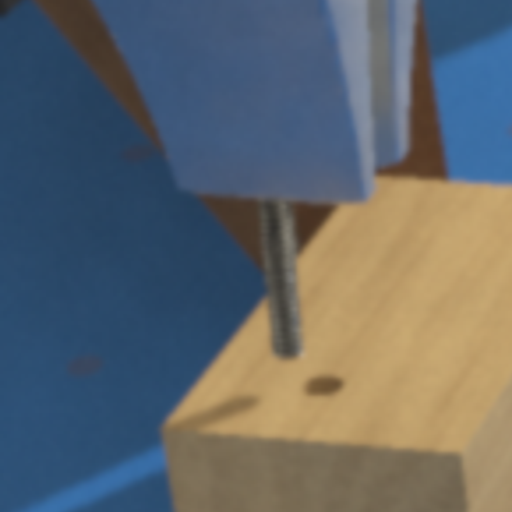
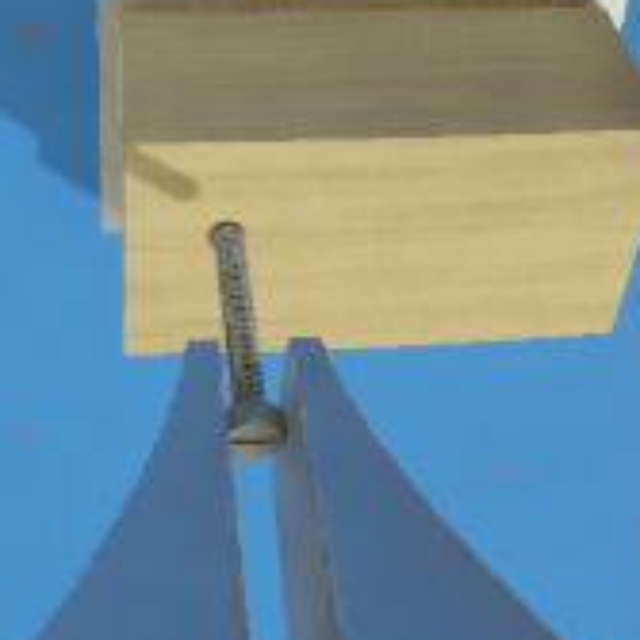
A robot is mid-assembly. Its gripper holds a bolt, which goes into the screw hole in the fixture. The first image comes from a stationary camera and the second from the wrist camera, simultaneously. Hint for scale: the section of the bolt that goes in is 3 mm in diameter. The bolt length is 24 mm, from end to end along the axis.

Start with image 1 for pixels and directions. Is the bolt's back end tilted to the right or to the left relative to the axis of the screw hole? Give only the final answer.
Right
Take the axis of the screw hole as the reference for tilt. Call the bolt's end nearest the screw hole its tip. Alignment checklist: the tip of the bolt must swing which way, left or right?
right
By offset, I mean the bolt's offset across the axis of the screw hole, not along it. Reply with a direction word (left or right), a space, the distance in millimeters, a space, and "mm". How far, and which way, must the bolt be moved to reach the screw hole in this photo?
right 3 mm
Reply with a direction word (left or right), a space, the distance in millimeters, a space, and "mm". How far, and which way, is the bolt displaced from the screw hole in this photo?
left 3 mm
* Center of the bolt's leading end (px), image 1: (287, 353)
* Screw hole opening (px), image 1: (322, 386)
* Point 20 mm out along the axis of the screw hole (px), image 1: (295, 191)
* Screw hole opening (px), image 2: (226, 235)
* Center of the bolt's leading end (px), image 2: (228, 236)
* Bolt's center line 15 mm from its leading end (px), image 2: (243, 357)
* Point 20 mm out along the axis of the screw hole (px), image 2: (242, 389)
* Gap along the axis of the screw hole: 3 mm
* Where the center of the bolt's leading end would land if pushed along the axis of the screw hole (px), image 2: (226, 213)
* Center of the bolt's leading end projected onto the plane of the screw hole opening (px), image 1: (292, 384)
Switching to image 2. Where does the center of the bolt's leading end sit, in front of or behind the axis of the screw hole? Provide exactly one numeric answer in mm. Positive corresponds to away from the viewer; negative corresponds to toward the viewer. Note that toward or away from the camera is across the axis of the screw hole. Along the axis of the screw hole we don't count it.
-3
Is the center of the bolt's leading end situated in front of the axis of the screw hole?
Yes
